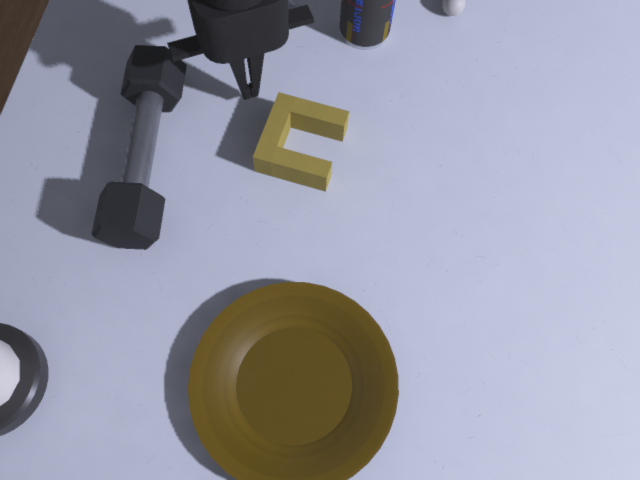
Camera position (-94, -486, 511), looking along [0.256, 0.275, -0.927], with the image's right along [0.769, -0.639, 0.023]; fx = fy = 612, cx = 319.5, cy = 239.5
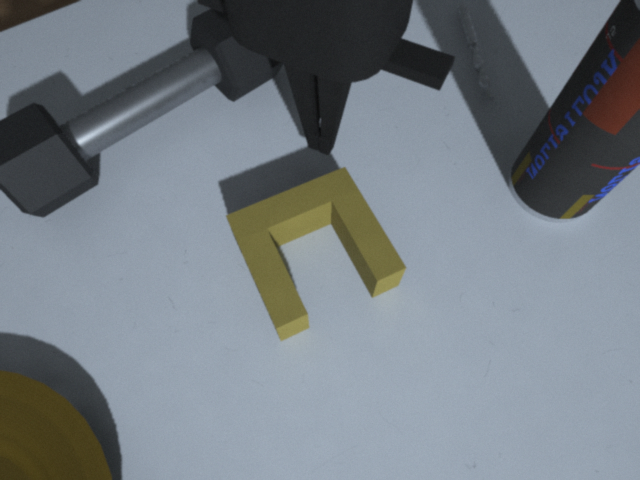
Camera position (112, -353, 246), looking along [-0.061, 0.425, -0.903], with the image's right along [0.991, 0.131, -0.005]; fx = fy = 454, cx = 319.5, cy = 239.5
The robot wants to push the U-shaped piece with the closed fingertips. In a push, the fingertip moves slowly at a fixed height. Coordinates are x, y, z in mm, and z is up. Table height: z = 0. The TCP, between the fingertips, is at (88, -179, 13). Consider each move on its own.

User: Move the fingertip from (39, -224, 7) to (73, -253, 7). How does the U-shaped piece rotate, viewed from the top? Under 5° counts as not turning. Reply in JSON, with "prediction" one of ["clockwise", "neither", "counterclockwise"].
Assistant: {"prediction": "counterclockwise"}

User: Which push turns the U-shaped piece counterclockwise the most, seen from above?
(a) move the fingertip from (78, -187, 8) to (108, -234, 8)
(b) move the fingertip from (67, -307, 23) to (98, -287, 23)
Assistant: (b)

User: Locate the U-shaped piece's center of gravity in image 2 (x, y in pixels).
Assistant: (309, 243)

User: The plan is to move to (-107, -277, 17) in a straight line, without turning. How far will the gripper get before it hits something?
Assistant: About 148 mm

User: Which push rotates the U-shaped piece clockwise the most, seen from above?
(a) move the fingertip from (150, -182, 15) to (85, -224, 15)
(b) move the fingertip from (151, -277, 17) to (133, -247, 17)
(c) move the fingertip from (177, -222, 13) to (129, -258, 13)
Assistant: (c)

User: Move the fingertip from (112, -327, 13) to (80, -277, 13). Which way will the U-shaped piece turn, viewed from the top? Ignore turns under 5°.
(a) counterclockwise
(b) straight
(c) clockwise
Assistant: c

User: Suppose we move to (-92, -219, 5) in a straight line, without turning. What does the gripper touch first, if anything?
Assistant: The dumbbell

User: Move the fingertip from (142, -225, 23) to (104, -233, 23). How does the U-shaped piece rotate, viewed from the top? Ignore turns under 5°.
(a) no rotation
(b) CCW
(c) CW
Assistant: b

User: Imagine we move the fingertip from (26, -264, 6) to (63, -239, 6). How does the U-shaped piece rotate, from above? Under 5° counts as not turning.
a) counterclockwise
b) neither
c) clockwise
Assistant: c
